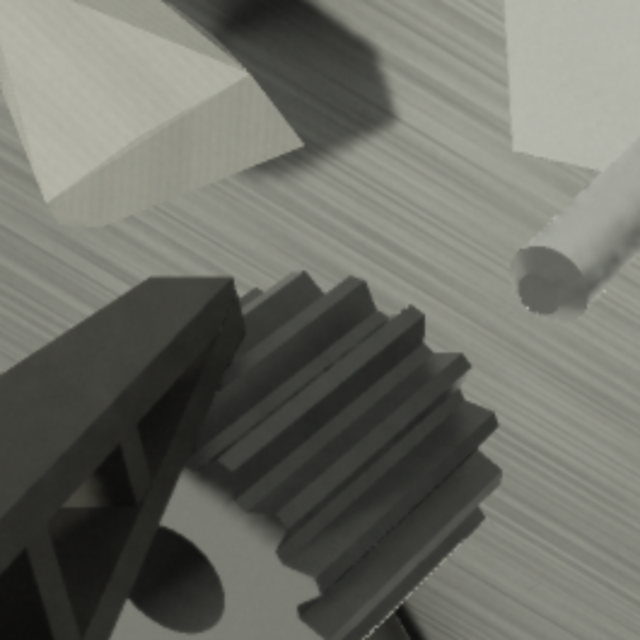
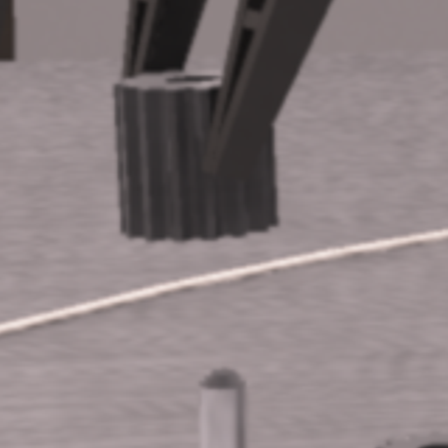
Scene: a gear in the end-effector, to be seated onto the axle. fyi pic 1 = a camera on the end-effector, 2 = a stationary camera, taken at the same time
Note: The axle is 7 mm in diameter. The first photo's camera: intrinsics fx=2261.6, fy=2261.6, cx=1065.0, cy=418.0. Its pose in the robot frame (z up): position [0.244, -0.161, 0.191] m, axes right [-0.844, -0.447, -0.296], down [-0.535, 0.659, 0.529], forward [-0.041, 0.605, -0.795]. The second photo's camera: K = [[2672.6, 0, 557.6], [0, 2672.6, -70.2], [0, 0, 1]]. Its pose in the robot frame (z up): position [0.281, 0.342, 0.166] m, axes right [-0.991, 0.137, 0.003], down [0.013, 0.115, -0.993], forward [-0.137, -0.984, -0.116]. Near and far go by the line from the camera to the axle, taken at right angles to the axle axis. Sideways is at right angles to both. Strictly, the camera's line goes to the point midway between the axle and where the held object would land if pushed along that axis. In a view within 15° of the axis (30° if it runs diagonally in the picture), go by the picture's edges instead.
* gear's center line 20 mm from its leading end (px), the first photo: (184, 564)
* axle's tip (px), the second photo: (223, 372)
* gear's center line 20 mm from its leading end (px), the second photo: (194, 90)
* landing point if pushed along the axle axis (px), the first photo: (508, 272)
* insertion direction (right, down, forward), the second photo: [0.00, 0.99, 0.12]

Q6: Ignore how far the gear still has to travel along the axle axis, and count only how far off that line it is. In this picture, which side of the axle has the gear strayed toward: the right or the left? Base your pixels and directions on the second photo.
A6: It has strayed toward the left.
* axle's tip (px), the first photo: (539, 294)
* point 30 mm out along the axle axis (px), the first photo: (328, 506)
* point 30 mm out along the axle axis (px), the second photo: (220, 170)
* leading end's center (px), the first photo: (359, 416)

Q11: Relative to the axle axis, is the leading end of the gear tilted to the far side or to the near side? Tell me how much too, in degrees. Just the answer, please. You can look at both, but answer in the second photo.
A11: near side, 3 deg
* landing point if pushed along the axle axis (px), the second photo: (202, 372)
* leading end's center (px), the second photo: (200, 227)

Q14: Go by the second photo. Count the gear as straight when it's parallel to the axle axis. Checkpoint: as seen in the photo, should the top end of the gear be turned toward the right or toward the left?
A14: right

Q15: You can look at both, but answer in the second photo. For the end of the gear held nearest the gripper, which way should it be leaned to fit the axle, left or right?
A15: right
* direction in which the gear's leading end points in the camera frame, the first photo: [0.30, -0.48, 0.83]
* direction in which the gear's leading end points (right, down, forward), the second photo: [0.04, 1.00, 0.07]
